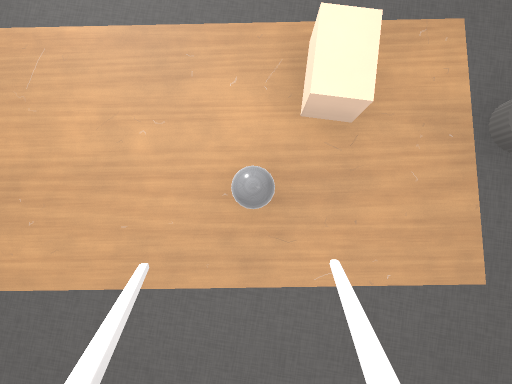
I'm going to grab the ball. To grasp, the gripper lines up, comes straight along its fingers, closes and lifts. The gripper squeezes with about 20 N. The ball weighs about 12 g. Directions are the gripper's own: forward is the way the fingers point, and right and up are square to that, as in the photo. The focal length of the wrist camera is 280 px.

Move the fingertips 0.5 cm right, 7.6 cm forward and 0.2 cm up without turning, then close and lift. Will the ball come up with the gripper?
No

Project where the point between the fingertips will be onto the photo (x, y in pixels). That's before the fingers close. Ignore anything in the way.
(250, 185)

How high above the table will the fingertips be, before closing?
2.9 cm

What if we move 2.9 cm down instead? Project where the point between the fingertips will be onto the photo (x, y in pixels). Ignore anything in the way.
(241, 303)

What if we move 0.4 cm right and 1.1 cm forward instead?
(247, 249)

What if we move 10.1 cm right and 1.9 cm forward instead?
(423, 235)
